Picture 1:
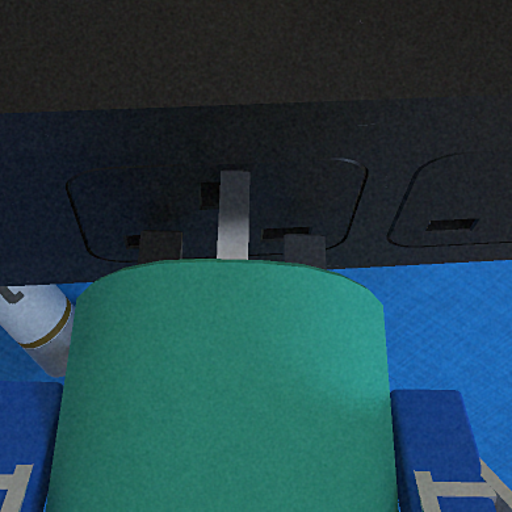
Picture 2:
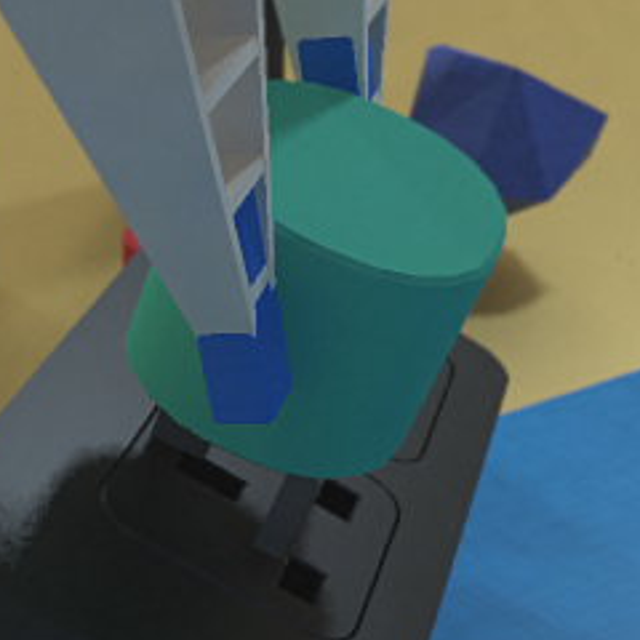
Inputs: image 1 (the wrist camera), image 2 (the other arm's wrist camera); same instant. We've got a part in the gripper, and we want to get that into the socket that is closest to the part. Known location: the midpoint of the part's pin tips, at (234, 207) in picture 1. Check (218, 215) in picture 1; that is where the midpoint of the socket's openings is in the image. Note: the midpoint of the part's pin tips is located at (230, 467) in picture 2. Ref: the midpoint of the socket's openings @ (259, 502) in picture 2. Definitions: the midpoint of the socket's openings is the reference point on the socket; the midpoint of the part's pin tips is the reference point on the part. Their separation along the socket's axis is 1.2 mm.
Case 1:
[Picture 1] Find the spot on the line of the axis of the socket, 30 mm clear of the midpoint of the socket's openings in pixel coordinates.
(227, 425)

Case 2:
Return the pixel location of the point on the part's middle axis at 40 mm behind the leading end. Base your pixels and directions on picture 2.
(339, 220)

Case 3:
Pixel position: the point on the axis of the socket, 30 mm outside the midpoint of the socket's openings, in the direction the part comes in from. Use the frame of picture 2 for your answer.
(364, 327)

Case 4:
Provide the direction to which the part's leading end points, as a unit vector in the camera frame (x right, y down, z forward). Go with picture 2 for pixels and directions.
[-0.34, 0.70, 0.63]

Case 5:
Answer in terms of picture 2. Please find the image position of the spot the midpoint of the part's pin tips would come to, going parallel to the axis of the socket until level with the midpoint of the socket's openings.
(226, 473)

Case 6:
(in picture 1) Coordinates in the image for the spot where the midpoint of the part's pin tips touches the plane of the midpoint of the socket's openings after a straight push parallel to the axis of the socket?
(233, 199)

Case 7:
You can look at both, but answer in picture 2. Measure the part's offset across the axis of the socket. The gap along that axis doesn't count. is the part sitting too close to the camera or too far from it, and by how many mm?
too far from the camera, 2.1 mm

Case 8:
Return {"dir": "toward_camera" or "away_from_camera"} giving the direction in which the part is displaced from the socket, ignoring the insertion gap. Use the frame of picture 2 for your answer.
{"dir": "away_from_camera"}

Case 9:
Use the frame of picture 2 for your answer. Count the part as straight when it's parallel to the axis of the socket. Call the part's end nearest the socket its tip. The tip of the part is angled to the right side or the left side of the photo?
It is angled to the right side.

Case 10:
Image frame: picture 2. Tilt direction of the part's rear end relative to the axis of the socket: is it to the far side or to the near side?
near side

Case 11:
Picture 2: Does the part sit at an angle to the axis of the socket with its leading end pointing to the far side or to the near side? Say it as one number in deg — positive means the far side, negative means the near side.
4.7

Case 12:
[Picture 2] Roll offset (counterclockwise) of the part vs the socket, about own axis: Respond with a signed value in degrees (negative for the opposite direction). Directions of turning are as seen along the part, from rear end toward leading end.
0.0

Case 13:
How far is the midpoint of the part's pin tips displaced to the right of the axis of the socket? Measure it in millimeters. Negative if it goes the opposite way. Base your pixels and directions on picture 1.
2.3

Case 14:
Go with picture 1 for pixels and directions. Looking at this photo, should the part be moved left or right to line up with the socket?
It should be moved left.
